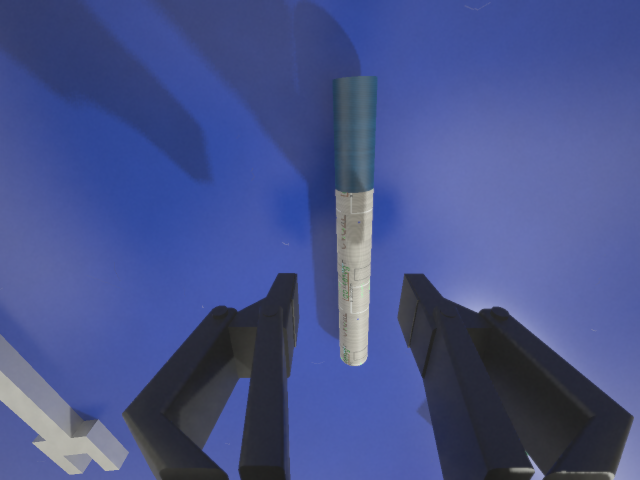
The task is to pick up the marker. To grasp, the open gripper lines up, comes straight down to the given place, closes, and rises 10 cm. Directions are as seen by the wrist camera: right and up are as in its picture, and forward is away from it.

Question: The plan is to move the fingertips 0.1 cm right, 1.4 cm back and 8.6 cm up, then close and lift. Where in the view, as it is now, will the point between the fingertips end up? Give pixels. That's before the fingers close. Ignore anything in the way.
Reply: [356, 60]

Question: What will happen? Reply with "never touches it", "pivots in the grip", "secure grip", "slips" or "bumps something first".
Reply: secure grip

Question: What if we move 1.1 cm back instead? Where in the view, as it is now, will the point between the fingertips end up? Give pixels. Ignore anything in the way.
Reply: [352, 302]
